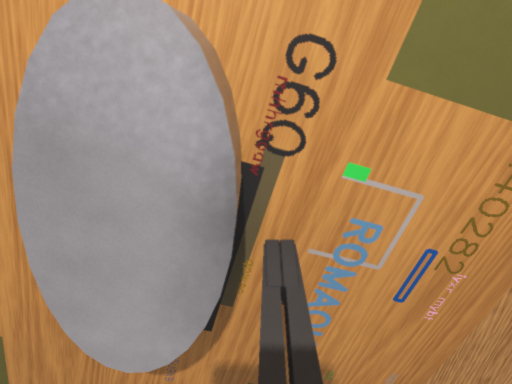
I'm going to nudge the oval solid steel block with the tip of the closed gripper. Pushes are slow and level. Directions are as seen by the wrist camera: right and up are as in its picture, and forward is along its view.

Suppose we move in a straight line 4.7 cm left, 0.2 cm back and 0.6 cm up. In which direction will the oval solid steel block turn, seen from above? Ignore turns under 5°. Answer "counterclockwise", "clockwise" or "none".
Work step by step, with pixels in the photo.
The push goes from (278, 249) to (170, 237).
In the photo, it goes mostly left.
The center of mass is at (142, 219). Projected to the push's height, it's at (133, 231).
The push's line passes through the center of mass.
Pushing left, through the center of mass, slides it with almost no turn.
Answer: none
